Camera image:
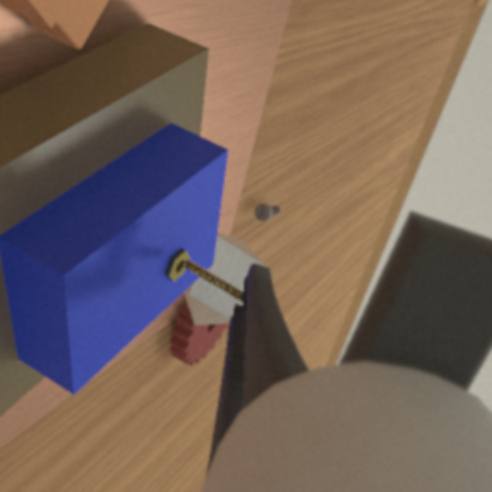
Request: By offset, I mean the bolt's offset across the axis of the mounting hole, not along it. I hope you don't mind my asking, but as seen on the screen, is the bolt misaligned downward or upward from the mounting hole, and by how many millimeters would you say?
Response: Upward, 1.7 mm
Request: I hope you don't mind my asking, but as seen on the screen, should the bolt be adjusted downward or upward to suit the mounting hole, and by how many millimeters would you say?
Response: Downward, 1.7 mm
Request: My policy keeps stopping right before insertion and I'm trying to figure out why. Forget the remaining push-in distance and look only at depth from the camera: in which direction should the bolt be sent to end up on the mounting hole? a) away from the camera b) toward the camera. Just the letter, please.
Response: a
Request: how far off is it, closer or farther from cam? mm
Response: closer, 6.5 mm
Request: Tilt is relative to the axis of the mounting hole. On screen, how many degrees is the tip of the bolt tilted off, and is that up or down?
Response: 2°, up
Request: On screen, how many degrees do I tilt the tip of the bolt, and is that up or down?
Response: 2°, down
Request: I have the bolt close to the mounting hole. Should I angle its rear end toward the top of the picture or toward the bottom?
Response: Top
